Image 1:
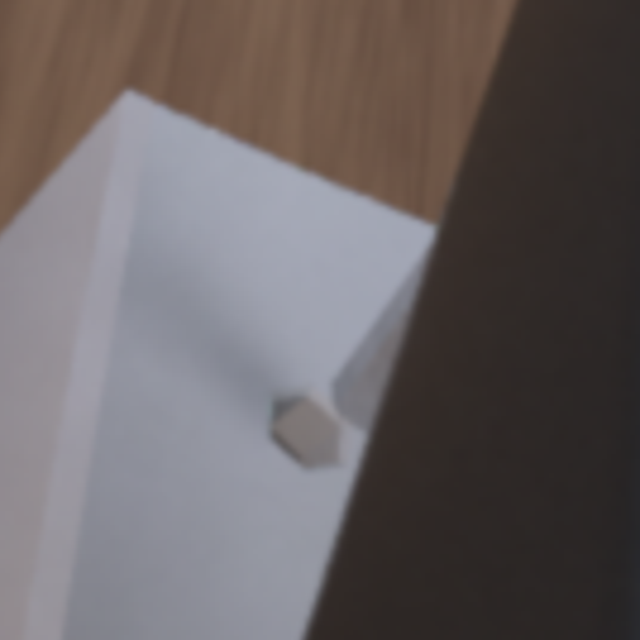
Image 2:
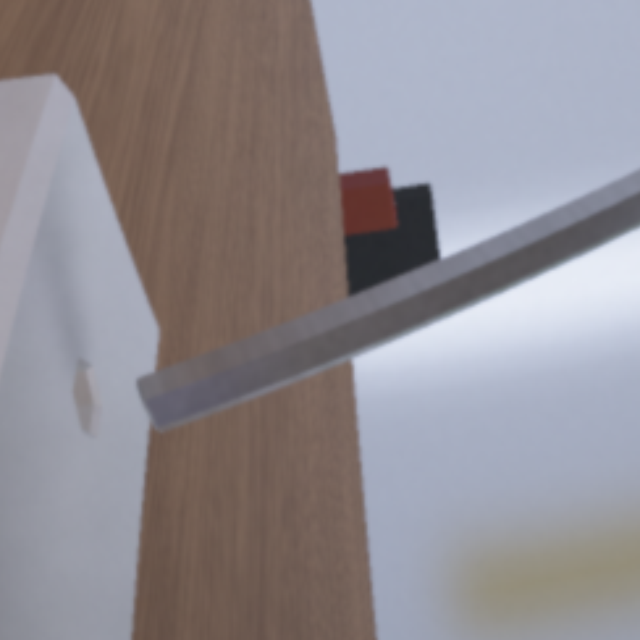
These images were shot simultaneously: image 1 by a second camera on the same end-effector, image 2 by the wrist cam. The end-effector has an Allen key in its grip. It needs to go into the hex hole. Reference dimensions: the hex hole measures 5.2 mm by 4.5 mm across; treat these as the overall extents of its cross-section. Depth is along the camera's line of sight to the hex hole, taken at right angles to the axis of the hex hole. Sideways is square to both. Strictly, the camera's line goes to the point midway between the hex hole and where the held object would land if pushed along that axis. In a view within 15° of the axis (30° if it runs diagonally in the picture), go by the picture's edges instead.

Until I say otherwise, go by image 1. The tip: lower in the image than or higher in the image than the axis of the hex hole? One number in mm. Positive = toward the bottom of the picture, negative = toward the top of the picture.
+1
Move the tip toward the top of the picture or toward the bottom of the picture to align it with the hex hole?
up
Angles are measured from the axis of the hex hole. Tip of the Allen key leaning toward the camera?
Yes
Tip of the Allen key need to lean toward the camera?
No
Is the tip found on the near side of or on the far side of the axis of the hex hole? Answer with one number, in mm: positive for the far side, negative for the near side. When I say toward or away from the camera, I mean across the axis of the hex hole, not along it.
0
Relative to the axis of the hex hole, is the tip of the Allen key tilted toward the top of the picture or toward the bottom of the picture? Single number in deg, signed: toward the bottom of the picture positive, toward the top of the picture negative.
+13
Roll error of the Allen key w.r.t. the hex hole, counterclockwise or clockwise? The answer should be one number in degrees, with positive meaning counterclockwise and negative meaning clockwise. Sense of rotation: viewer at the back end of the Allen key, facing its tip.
0
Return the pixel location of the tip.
(359, 410)
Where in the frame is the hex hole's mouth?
(309, 428)
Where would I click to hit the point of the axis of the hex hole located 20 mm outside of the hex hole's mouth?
(506, 268)
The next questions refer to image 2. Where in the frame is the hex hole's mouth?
(87, 398)
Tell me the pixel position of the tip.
(146, 406)
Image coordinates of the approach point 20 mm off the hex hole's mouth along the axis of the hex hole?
(379, 369)
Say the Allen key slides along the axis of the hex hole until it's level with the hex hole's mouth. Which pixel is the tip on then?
(91, 410)
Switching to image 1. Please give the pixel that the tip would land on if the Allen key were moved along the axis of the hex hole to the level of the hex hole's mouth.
(324, 437)
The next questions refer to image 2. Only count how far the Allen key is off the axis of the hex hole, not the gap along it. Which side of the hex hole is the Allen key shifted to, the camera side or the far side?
The far side, 1 mm.
